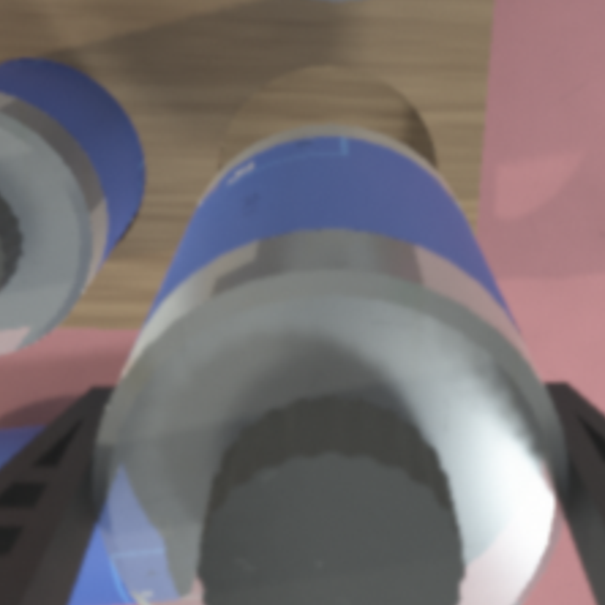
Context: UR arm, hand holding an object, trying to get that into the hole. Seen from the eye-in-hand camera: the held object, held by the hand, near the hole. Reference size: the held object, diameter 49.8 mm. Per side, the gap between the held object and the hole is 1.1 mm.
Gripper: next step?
It's lined up and straight, so push it straight in.
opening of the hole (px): [327, 177]
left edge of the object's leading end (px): [198, 263]
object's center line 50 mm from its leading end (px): [329, 380]
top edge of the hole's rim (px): [327, 66]
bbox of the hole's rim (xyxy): [218, 66, 437, 280]
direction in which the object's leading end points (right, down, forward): [0.00, -0.33, 0.94]
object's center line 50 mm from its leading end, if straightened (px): [329, 380]
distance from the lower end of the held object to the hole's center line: 0.5 mm
